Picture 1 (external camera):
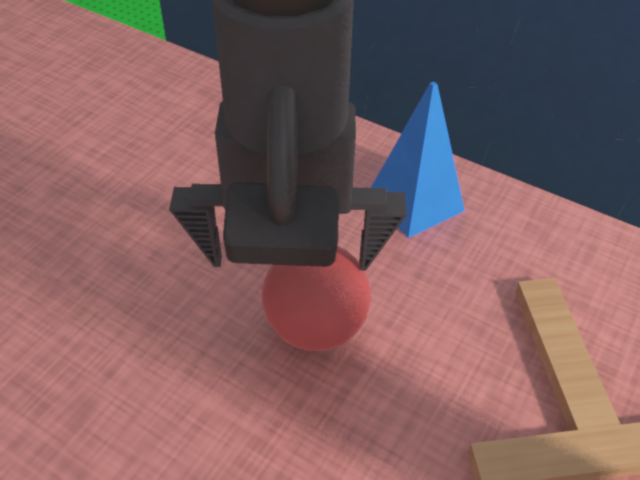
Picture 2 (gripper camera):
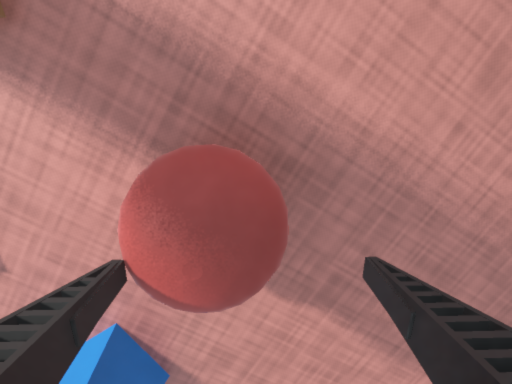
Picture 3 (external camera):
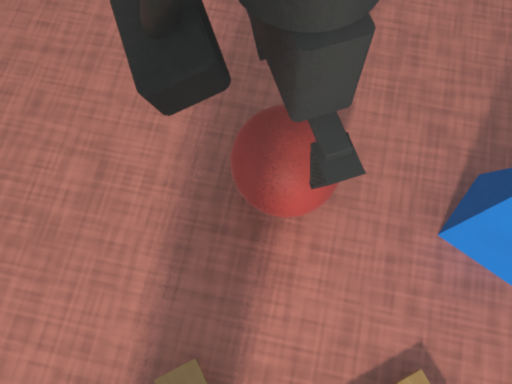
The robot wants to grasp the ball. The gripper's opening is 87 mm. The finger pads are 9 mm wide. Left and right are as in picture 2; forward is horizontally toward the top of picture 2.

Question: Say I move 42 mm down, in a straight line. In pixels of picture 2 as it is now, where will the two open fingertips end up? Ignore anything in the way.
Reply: [161, 224] and [329, 222]

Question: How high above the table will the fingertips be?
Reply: 17 mm

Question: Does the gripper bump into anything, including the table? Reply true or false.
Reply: true

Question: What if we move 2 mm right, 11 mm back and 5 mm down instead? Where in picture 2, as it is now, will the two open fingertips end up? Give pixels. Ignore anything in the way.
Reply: [142, 285] and [360, 282]

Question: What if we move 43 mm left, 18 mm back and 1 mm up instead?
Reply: [15, 315] and [249, 311]

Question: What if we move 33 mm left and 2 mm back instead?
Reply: [32, 276] and [273, 272]

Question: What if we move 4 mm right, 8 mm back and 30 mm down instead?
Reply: [165, 248] and [343, 246]

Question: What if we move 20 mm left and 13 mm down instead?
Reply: [89, 253] and [302, 250]

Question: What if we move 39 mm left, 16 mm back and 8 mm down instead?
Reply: [40, 294] and [256, 291]
